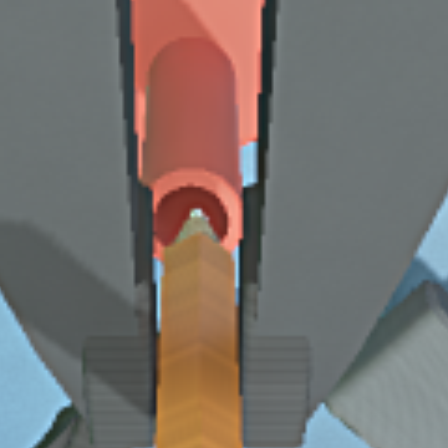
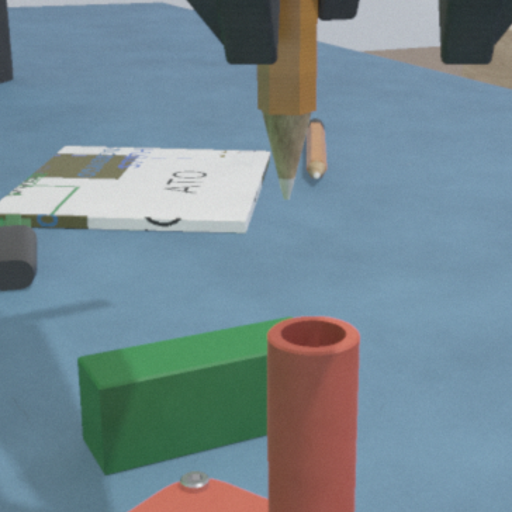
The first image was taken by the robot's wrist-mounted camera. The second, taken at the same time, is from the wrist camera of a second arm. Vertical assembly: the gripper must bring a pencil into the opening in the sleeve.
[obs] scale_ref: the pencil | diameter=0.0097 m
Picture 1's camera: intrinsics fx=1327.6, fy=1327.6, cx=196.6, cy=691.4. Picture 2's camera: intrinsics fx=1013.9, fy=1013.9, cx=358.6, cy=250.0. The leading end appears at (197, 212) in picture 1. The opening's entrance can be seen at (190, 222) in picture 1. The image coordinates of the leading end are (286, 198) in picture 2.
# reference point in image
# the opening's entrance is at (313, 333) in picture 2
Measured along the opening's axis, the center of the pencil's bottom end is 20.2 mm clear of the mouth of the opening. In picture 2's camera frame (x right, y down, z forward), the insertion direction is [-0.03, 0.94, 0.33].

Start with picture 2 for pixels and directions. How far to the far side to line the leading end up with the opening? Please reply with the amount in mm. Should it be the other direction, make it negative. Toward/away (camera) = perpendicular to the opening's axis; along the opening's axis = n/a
-10.1

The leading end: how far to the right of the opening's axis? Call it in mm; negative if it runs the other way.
-4.7

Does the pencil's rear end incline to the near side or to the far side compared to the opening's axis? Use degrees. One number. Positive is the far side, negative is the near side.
0
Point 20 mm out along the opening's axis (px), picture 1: (190, 292)
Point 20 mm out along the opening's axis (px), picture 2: (315, 218)
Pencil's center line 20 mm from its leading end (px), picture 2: (286, 80)
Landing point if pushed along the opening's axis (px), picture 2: (286, 309)
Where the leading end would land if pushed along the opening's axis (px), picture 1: (197, 145)

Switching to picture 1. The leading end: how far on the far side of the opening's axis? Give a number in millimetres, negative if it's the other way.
-11.1
